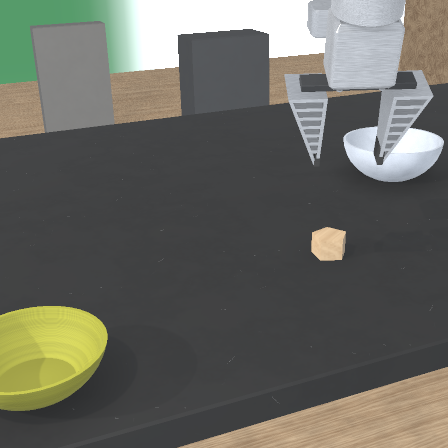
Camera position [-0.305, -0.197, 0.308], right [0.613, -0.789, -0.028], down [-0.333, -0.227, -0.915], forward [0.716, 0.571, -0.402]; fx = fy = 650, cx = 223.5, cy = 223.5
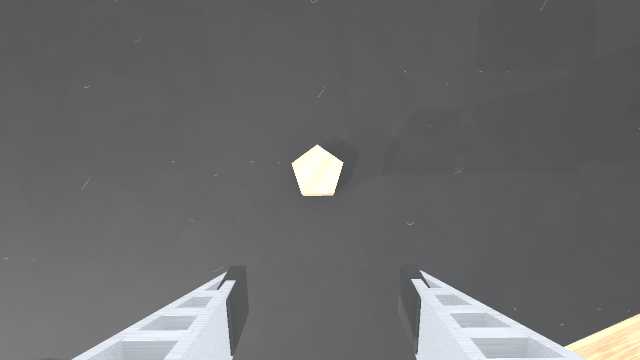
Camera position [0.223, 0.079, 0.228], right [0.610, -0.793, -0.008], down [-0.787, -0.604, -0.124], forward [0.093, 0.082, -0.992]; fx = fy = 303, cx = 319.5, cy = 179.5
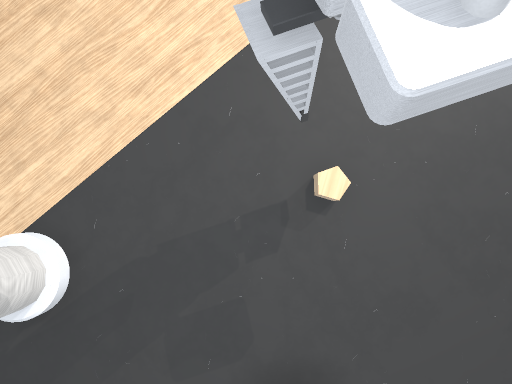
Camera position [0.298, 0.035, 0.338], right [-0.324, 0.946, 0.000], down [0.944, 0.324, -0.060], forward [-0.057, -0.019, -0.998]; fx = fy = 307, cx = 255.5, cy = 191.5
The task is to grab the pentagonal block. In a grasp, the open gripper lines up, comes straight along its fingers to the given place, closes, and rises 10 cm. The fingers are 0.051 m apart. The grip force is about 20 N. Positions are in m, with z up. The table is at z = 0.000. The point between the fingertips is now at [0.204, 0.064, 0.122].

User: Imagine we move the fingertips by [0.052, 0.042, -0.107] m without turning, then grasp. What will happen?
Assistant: It's held firmly, and lifts cleanly.

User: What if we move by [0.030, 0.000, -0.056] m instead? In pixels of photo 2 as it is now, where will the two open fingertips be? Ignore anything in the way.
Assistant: [309, 217] and [405, 216]

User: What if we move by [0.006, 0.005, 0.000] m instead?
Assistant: [246, 266] and [396, 265]

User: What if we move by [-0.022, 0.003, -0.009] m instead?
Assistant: [209, 327] and [350, 326]

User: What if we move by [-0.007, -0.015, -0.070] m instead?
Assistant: [291, 287] and [381, 286]

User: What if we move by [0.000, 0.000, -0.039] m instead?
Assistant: [268, 270] and [377, 268]

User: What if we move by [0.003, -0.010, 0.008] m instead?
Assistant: [274, 307] and [439, 306]

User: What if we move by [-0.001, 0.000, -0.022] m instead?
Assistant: [260, 277] and [384, 276]

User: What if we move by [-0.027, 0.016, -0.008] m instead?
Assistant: [173, 317] and [314, 315]
